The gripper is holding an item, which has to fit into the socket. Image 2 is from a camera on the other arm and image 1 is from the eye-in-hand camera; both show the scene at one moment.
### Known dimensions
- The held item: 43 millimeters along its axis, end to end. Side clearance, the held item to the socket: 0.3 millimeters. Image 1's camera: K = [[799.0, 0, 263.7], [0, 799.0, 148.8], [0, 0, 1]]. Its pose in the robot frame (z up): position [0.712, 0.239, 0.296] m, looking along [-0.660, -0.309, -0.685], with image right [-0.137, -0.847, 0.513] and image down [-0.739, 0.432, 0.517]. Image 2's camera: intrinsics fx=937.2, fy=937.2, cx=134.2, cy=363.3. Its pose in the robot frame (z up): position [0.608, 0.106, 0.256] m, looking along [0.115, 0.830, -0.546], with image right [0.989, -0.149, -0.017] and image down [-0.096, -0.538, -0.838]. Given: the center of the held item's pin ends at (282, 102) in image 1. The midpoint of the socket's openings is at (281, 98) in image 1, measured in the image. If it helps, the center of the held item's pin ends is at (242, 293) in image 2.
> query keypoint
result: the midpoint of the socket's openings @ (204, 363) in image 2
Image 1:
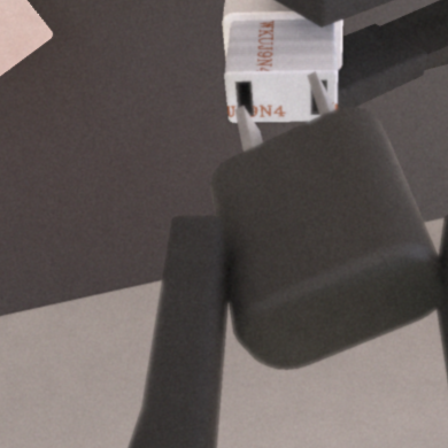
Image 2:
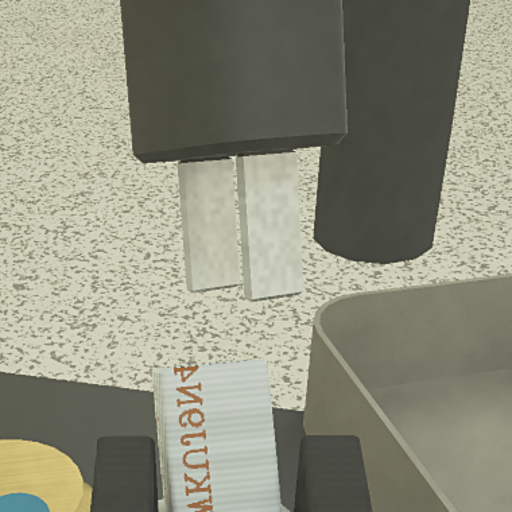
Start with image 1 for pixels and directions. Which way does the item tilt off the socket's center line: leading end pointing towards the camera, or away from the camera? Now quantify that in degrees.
away, 1°
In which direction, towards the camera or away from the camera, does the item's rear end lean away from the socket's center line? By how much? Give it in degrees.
towards, 1°
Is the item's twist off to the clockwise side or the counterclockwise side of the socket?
counterclockwise
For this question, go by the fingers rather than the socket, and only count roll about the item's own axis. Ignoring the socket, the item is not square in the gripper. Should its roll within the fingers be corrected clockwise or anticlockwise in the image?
Clockwise
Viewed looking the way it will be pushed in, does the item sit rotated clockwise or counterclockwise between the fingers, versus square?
counterclockwise
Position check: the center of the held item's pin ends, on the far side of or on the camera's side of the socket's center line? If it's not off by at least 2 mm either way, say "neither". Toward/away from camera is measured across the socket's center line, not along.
camera's side
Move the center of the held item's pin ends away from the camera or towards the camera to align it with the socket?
away
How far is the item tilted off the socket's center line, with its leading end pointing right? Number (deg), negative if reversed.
-11
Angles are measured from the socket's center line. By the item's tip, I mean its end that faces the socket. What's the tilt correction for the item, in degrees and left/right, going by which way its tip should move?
11° right
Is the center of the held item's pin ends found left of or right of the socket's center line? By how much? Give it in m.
right, 0.0002 m
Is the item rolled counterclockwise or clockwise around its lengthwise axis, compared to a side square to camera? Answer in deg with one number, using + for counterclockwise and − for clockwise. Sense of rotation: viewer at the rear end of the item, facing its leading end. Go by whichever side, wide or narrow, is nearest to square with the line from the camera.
12
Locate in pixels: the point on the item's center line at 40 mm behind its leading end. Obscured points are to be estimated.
(338, 299)
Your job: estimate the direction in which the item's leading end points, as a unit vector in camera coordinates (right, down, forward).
[-0.16, -0.65, 0.74]
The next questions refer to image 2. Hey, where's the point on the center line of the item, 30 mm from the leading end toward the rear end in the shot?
(224, 7)
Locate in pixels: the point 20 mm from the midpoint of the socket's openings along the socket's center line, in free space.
(187, 183)
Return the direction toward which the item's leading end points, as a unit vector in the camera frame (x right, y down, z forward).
[0.09, 0.98, 0.19]
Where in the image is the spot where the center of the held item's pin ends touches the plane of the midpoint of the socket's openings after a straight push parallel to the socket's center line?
(248, 359)
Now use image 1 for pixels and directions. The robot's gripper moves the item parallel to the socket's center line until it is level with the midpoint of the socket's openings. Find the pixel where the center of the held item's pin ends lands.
(283, 75)
